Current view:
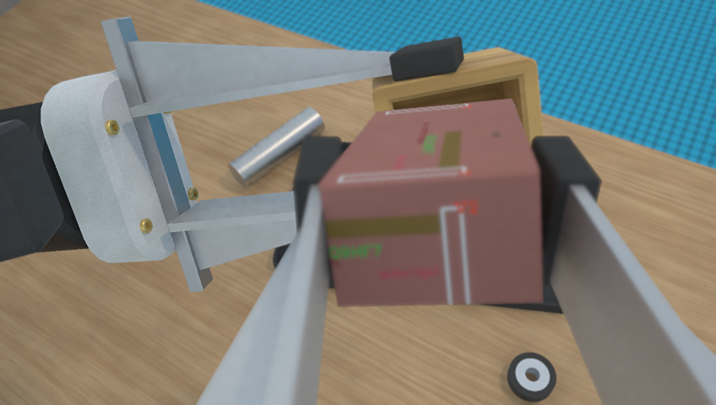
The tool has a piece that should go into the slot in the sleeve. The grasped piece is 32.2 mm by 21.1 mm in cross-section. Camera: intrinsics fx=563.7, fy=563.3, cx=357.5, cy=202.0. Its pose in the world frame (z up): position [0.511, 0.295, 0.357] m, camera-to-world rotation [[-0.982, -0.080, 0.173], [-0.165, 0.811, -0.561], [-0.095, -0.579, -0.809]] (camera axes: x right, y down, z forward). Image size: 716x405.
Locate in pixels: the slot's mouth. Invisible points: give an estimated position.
(461, 133)

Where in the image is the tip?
(446, 147)

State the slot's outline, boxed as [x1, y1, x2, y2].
[392, 78, 528, 183]

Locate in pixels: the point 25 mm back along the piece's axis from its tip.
(441, 178)

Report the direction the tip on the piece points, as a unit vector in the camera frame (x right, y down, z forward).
[0.19, -0.34, 0.92]

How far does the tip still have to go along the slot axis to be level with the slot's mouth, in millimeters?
16.7 mm

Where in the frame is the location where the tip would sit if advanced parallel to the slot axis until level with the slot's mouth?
(438, 132)

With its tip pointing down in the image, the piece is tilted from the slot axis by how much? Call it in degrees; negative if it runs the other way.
-1

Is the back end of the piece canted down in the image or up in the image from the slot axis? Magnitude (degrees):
1 degree down

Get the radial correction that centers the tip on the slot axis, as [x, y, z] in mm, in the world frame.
[-6.2, -0.9, -0.6]

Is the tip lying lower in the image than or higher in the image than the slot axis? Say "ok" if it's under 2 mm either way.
ok

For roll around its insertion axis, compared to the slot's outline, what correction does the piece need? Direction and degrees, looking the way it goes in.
Counterclockwise 4°

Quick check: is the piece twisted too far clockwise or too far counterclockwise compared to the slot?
clockwise

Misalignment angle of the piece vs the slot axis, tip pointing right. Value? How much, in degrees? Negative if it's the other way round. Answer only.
10

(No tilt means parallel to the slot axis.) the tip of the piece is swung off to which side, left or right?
right

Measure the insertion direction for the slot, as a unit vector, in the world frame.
[0.17, -0.80, -0.57]

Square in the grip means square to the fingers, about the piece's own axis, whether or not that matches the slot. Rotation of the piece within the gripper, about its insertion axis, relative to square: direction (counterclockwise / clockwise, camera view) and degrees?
counterclockwise, 7°

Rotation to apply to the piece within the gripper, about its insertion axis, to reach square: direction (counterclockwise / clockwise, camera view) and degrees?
clockwise, 7°

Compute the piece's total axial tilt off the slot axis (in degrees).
10
